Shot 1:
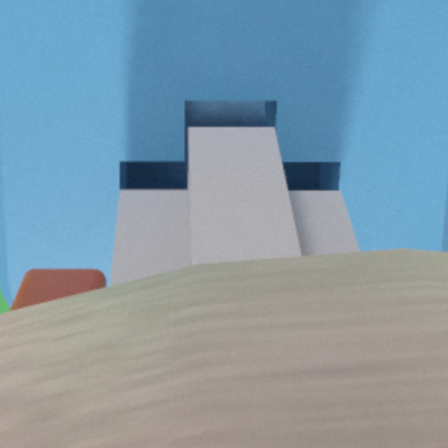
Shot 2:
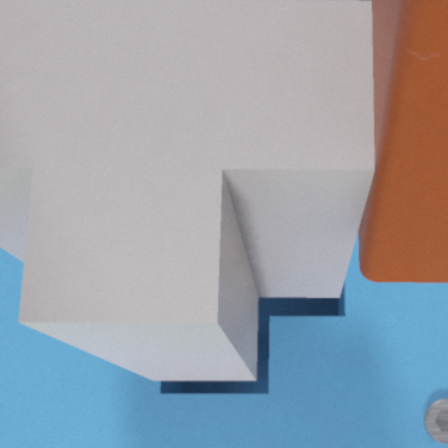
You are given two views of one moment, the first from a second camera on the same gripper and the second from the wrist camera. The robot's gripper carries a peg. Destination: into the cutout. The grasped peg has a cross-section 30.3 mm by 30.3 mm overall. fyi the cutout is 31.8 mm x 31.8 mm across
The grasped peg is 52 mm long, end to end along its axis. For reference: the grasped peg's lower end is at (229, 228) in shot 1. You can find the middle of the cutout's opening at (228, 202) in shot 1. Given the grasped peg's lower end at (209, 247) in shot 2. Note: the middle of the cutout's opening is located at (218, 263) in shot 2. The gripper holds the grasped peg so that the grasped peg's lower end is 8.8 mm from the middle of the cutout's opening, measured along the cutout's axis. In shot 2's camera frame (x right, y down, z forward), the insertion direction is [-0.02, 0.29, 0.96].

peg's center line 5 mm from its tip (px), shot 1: (230, 245)
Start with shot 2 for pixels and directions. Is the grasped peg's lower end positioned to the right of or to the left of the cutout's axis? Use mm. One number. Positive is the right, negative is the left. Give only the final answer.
-0.3
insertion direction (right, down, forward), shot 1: [0.04, -0.34, 0.94]
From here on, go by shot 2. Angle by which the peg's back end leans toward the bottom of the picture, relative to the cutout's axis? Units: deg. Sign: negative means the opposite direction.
-0.1
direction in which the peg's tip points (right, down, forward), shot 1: [0.03, -0.34, 0.94]
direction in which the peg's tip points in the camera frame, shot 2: [-0.02, 0.29, 0.96]
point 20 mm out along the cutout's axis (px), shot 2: (202, 228)
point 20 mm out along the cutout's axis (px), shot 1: (235, 269)
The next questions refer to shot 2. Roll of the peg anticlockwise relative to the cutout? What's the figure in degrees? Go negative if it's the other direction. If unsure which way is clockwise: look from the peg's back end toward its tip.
0.0
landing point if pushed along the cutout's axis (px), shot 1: (226, 200)
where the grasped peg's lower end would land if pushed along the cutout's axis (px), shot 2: (216, 261)
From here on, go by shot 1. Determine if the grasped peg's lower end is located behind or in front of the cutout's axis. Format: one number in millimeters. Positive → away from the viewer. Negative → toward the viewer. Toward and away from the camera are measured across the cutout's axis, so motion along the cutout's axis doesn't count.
-0.3
